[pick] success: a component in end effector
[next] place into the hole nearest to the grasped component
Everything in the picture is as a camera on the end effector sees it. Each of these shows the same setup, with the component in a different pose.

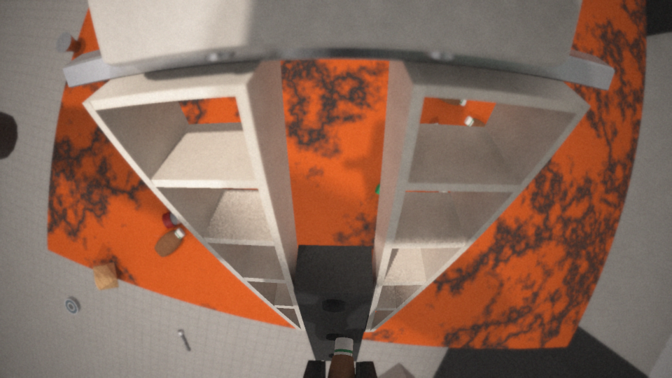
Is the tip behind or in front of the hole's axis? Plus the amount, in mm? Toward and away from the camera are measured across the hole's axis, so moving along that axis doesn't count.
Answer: 0.0 mm

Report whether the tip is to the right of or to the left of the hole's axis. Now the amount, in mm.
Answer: Right, 3.8 mm
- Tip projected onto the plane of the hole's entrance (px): (344, 337)

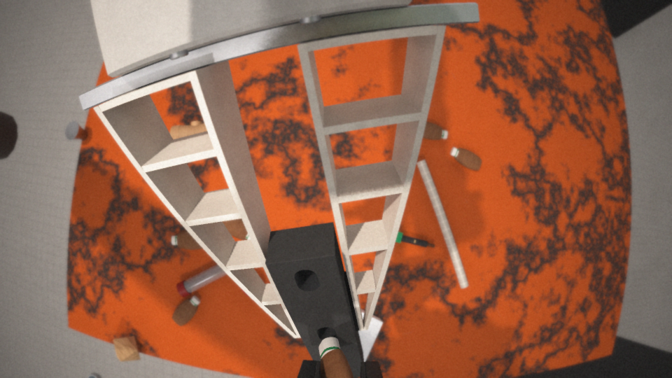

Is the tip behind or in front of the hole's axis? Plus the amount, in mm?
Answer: Behind, 4.1 mm

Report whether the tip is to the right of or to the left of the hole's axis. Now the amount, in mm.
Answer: Right, 0.3 mm
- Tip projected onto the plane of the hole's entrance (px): (328, 338)

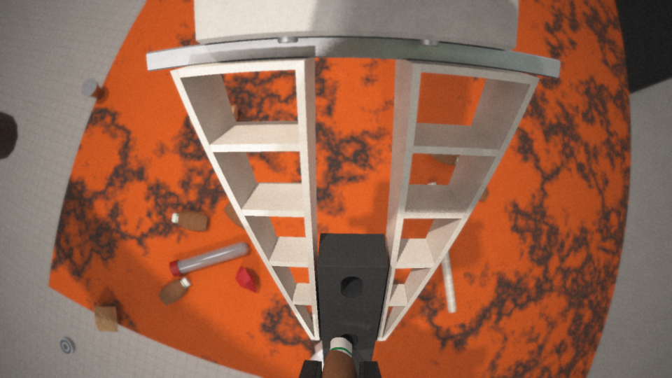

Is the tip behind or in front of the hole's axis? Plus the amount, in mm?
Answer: Behind, 0.7 mm

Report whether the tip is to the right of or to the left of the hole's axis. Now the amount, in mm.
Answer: Left, 3.1 mm
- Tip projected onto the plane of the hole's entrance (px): (341, 341)

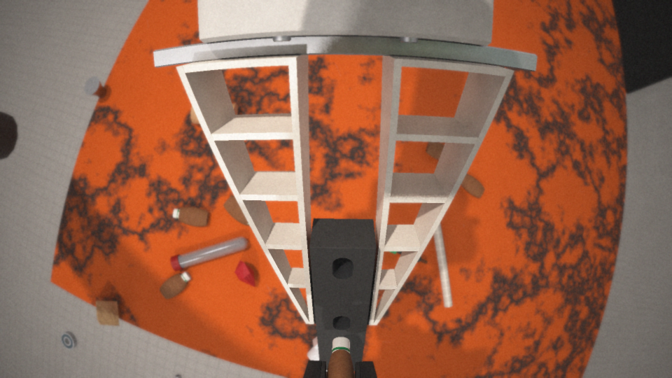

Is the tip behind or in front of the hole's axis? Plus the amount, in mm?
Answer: 0.0 mm

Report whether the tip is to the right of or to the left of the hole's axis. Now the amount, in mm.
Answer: 0.0 mm
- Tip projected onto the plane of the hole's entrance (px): (341, 323)

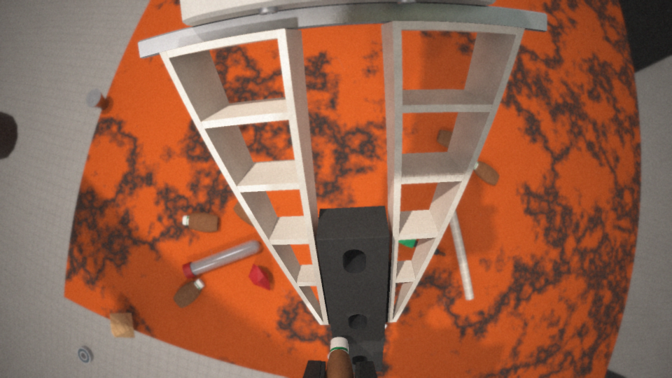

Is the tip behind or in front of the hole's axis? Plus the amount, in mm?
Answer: Behind, 9.7 mm

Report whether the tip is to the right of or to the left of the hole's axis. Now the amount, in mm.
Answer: Left, 7.5 mm
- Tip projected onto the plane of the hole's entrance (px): (339, 334)

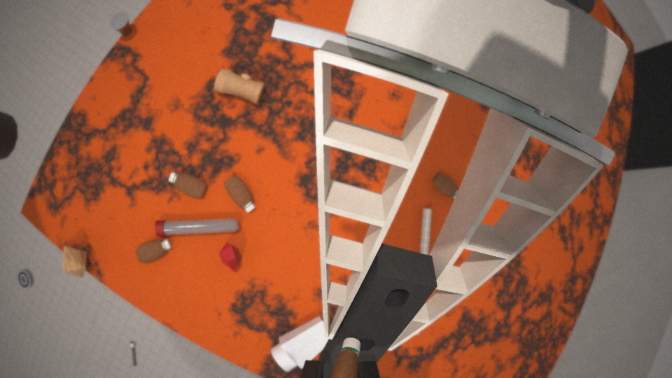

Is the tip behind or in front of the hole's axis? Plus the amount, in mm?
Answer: In front, 6.0 mm

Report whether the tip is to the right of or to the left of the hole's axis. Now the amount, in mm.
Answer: Left, 5.5 mm
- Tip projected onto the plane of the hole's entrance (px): (352, 337)

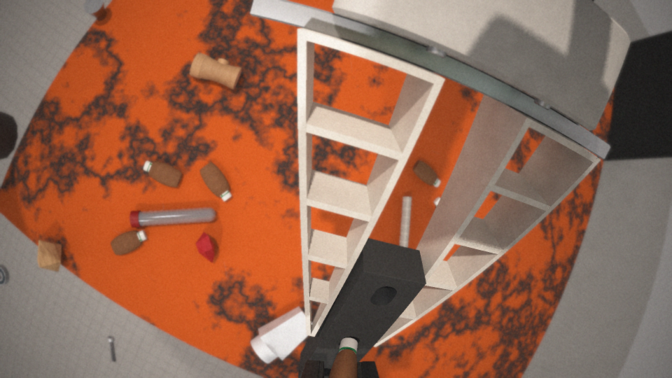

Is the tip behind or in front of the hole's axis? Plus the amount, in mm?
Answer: 0.0 mm

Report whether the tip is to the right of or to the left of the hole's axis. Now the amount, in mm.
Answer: Left, 0.1 mm
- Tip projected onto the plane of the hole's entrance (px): (348, 342)

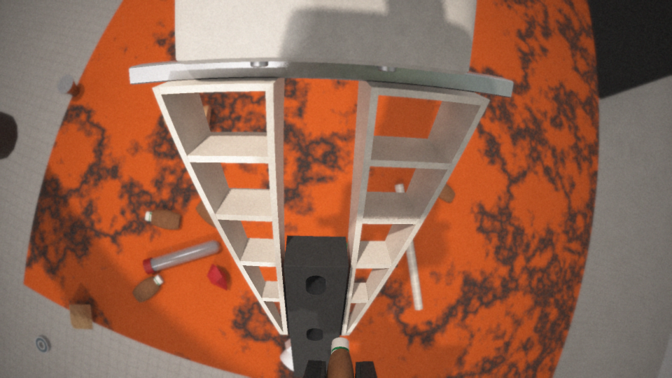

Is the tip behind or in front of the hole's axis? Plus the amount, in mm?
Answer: In front, 5.9 mm

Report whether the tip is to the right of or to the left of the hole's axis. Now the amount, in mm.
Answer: Right, 10.9 mm
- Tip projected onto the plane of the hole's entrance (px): (339, 327)
